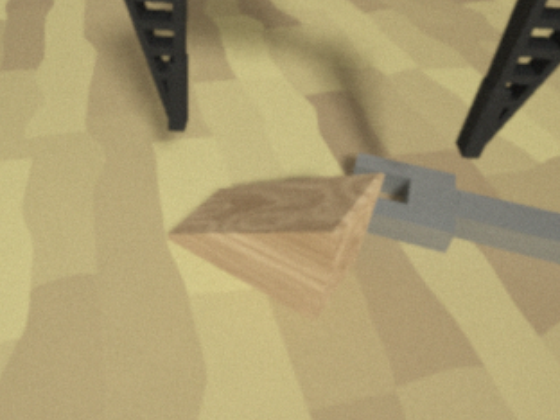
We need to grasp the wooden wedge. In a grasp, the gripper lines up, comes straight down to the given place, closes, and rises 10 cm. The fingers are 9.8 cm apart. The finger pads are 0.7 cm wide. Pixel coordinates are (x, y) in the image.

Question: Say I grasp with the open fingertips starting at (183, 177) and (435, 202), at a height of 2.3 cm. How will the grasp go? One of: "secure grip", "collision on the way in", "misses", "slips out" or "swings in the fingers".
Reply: slips out
